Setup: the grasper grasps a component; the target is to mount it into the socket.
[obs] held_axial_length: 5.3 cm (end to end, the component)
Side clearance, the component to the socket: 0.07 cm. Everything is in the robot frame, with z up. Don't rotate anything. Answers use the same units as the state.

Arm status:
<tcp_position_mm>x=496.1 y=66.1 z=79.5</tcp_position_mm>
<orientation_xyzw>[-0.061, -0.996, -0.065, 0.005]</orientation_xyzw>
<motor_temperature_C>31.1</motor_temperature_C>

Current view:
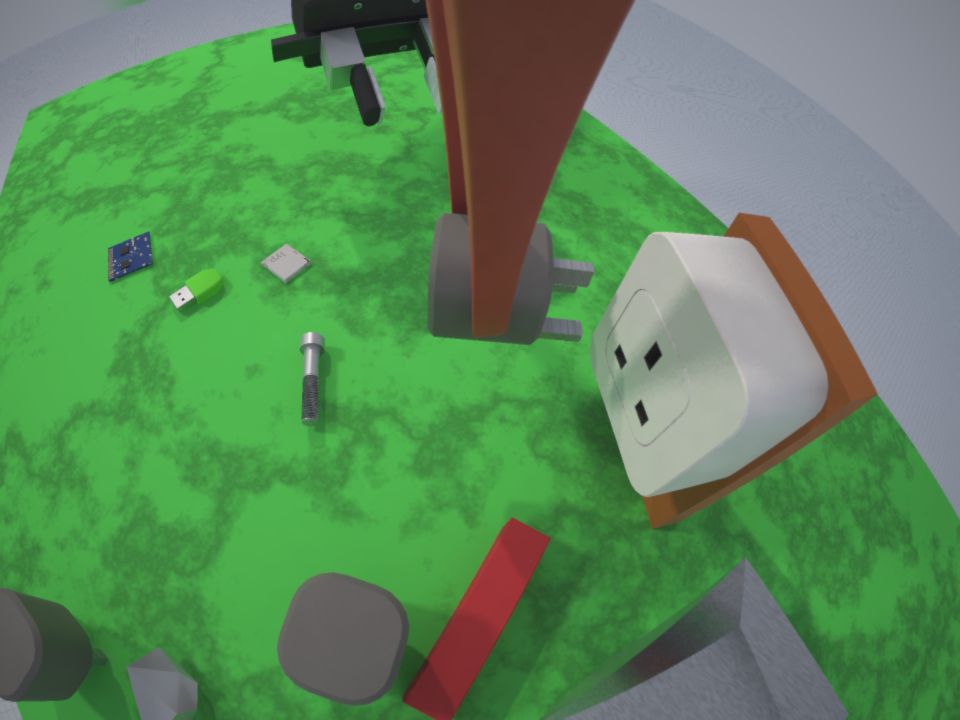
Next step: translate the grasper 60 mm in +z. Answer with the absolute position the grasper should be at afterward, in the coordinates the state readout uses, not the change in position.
x=496.1 y=66.1 z=139.5
